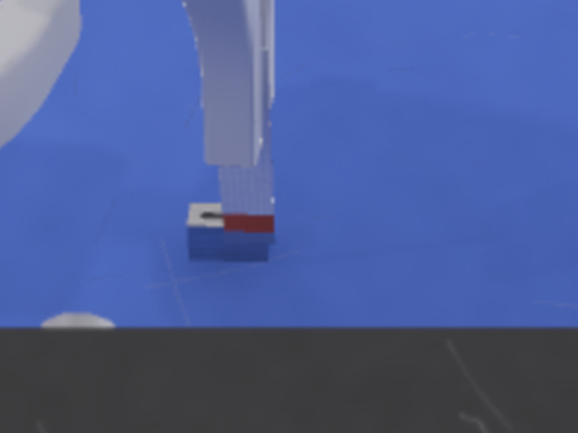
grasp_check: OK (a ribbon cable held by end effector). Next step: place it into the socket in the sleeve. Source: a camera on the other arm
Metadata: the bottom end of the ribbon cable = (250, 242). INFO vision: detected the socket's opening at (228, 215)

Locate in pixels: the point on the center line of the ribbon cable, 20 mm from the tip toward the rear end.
(246, 183)
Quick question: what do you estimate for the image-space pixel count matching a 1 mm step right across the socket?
5.3
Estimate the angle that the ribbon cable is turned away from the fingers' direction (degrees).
17 degrees
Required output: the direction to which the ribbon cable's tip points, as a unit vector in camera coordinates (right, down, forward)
[-0.04, 0.66, 0.75]
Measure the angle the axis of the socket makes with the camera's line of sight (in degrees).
48 degrees
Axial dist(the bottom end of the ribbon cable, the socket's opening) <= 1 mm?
Yes
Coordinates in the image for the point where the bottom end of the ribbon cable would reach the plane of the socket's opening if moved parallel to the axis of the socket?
(250, 243)
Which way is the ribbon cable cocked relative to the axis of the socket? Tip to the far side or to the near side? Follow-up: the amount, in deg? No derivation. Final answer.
Far side, 17 degrees
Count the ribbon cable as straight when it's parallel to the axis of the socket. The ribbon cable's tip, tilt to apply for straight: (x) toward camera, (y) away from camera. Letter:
x
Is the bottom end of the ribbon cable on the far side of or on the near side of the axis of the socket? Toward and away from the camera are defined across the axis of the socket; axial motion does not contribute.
Near side
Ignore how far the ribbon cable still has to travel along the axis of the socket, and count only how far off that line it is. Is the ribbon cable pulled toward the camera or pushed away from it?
pulled
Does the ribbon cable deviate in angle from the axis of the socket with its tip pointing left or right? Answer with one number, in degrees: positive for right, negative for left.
2
